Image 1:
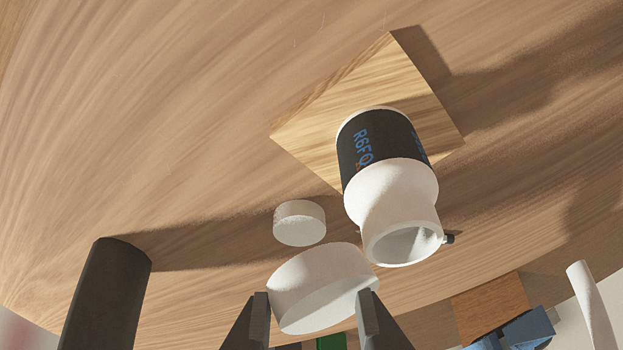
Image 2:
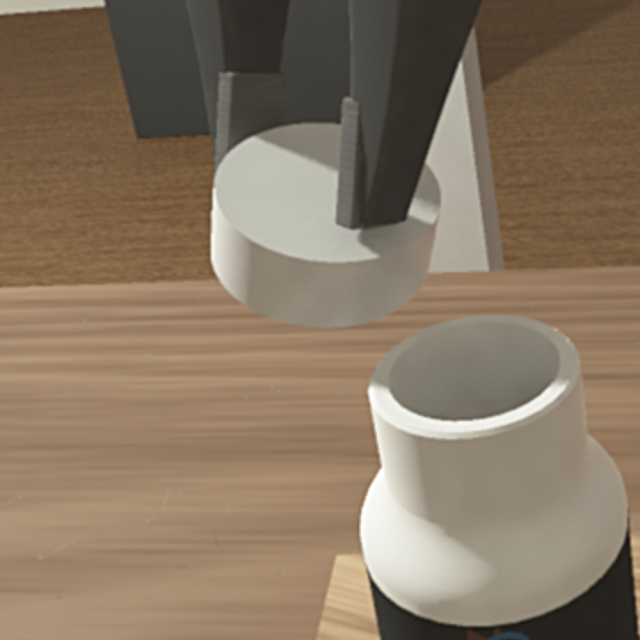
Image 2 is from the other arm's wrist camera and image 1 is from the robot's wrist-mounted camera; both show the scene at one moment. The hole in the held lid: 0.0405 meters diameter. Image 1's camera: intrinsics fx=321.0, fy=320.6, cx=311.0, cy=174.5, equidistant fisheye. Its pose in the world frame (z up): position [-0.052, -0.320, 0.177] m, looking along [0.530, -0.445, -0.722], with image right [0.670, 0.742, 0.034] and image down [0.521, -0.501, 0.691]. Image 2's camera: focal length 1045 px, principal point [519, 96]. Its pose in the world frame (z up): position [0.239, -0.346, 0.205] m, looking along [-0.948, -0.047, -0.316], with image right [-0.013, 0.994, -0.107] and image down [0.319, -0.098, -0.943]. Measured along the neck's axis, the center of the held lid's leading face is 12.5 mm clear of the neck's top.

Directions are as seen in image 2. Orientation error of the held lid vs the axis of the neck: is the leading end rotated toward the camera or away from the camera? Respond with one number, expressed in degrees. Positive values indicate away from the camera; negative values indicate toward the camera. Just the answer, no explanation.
16
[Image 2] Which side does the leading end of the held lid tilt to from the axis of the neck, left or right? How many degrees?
Left, 14 degrees
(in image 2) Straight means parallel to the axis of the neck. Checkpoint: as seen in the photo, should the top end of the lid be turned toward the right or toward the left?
left
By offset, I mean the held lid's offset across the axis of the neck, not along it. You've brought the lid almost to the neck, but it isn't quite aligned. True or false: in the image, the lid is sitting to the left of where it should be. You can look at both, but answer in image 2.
True
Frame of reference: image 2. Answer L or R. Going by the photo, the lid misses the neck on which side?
L
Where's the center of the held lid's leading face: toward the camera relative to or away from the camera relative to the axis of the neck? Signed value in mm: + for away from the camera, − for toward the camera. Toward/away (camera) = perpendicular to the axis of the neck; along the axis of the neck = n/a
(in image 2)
35
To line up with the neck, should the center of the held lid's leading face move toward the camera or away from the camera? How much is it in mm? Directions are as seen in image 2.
Toward, 35 mm
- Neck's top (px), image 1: [405, 247]
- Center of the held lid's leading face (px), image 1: [314, 275]
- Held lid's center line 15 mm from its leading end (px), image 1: [329, 304]
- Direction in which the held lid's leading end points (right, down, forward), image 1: [-0.39, -0.62, 0.68]
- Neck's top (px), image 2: [474, 368]
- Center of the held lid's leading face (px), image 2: [323, 250]
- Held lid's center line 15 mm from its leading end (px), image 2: [329, 194]
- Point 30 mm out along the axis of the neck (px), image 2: [453, 221]
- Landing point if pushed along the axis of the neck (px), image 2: [332, 303]
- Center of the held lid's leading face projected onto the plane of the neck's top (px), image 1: [313, 251]
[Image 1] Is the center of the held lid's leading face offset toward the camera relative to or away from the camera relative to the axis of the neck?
Toward
